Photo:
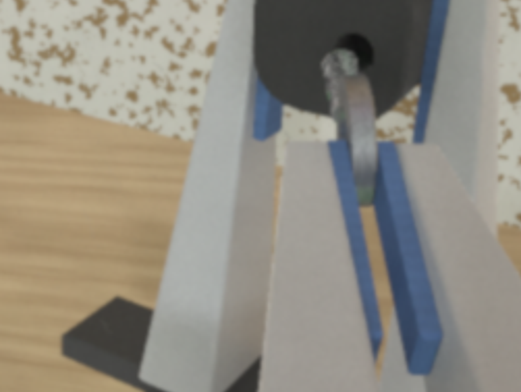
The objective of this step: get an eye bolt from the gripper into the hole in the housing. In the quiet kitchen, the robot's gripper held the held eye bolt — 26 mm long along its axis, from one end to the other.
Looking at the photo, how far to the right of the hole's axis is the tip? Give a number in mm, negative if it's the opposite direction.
-1.1
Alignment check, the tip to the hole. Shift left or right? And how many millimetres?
Right, 1.1 mm
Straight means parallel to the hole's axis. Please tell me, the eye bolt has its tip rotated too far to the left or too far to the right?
Too far to the left.
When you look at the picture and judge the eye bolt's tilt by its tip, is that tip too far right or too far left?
The tip is too far left.
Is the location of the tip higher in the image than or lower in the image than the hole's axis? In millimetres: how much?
Lower, 0.9 mm
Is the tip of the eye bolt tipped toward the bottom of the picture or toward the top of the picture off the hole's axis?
Up
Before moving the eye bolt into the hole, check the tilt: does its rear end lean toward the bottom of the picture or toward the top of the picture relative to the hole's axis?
Down
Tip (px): [339, 63]
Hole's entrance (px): [354, 53]
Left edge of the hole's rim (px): [334, 49]
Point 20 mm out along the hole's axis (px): [293, 98]
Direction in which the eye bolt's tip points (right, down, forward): [0.02, -0.65, 0.76]
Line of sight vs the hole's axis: 28 deg
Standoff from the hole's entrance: 2.5 mm
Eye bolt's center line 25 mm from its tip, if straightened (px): [258, 122]
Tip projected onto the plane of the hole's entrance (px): [346, 58]
